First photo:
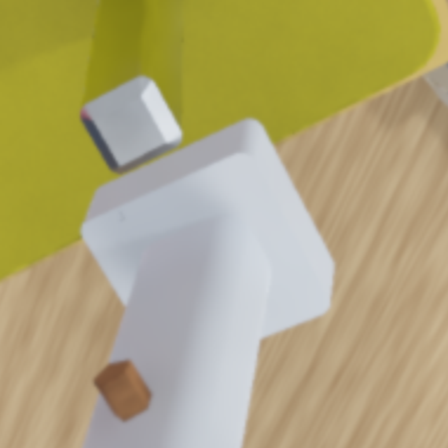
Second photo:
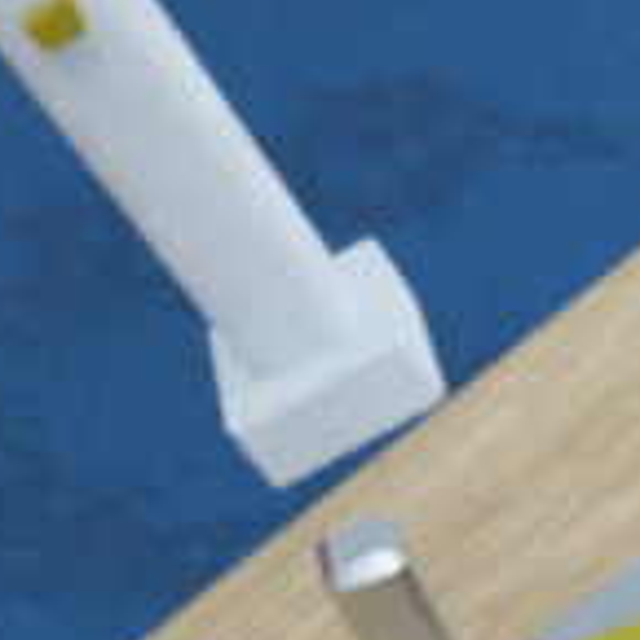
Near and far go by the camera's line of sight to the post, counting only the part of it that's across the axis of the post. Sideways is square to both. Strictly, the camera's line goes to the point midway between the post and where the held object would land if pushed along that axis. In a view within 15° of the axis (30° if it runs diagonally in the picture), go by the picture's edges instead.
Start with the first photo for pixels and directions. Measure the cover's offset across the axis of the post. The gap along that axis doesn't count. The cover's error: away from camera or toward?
Away from the camera.
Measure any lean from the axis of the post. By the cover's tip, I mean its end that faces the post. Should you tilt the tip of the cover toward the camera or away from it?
away
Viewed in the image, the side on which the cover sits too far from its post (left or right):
Right
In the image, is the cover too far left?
No
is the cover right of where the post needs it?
yes
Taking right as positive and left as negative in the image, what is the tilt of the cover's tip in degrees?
7°
